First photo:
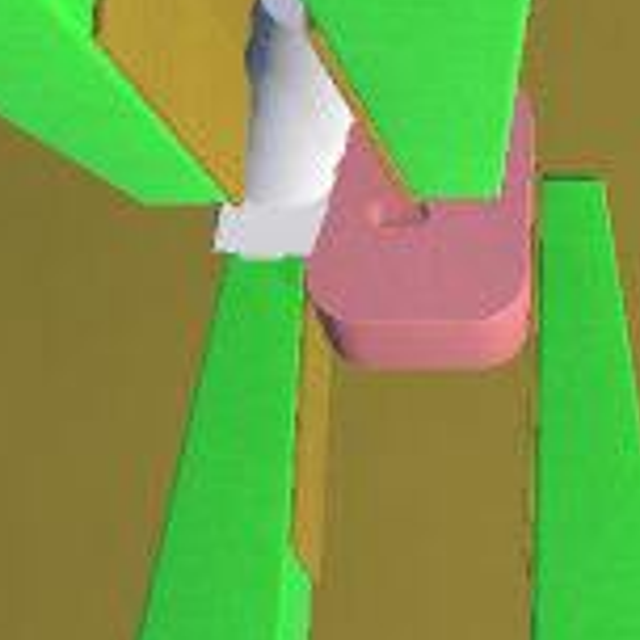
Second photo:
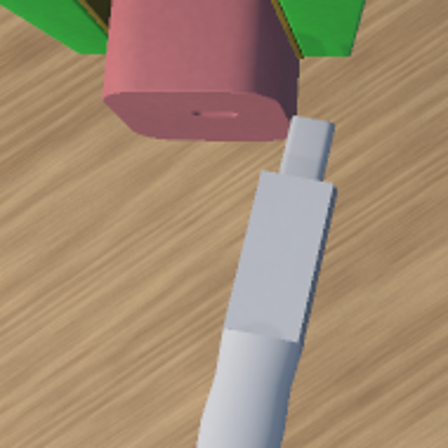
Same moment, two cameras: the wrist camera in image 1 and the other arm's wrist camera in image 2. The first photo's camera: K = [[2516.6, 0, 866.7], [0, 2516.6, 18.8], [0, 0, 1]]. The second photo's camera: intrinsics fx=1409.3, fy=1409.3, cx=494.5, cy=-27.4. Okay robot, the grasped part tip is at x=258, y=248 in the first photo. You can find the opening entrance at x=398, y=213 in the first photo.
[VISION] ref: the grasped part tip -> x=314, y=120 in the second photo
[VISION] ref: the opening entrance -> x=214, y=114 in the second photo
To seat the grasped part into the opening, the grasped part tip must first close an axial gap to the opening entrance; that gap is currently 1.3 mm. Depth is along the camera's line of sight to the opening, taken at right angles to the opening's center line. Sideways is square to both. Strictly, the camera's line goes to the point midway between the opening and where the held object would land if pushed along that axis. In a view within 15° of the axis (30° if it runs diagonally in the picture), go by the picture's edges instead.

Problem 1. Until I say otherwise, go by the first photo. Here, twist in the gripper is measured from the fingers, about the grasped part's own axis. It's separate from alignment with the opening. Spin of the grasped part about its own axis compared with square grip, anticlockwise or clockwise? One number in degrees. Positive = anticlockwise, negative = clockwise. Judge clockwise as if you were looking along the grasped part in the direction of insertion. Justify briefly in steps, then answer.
Across its tip, its midline runs from x=229, y=246 to x=287, y=249
Square in the fingers, that would run from x=229, y=246 to x=287, y=249
So it's rolled about 0°
=> 0
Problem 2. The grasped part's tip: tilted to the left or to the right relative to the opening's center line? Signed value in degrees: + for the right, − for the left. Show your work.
Tip at x=258, y=248
30 mm back along its center line: x=290, y=125
If it were straight, that would be at x=200, y=123
The difference has a component of 84.6 px to the right
At about 17.23 px/mm, that's 84.6 / 17.23 = 4.9 mm
Its tail end leans asin(4.9 / 30) = 9° that way, so its tip points to the left
=> -9
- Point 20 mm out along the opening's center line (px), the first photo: x=379, y=132
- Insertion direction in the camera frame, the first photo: [-0.11, 0.33, 0.94]
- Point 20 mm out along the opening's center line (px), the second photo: x=198, y=335
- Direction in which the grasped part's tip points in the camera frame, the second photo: [0.18, -0.93, 0.33]
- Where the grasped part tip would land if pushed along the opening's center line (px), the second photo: x=314, y=107
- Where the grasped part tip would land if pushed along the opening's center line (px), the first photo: x=260, y=252
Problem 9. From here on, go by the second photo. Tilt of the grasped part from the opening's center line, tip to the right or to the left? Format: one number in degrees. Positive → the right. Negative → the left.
+10
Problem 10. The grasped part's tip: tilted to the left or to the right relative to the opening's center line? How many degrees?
10° right
